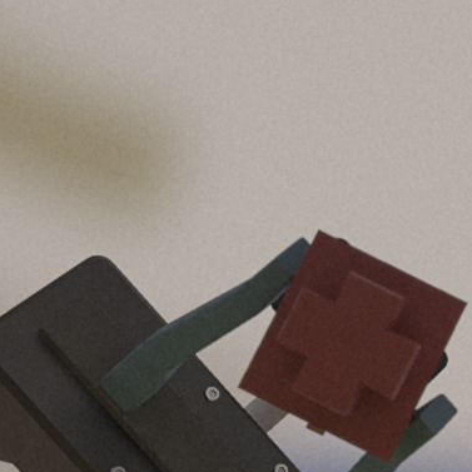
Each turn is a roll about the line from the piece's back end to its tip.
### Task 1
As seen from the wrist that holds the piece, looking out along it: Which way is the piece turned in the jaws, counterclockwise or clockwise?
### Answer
clockwise

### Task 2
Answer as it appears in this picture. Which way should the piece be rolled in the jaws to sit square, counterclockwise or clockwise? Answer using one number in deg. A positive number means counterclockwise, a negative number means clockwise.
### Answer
-21.8

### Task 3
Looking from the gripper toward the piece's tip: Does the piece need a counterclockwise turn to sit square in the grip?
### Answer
yes
